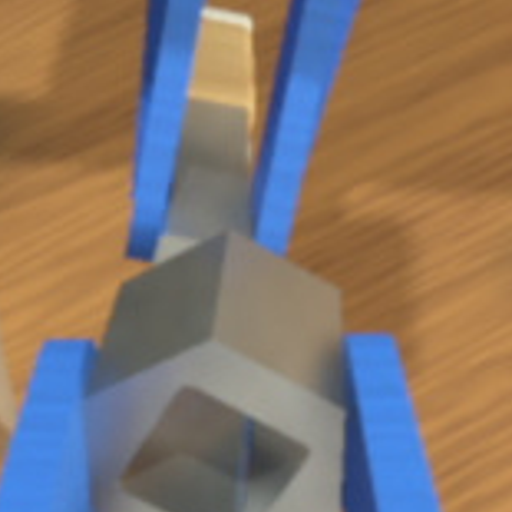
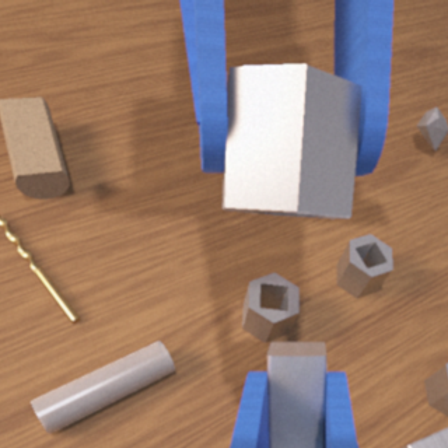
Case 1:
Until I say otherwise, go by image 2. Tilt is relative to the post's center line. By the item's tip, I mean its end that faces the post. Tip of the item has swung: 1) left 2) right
1
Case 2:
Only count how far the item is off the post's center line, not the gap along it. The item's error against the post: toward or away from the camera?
Toward
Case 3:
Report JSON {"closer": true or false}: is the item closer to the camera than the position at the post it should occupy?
{"closer": true}
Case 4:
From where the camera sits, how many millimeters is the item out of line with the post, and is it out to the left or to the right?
2.5 mm, to the left
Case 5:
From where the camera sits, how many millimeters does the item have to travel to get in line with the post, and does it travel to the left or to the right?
2.5 mm, to the right
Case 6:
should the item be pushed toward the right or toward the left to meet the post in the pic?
toward the right
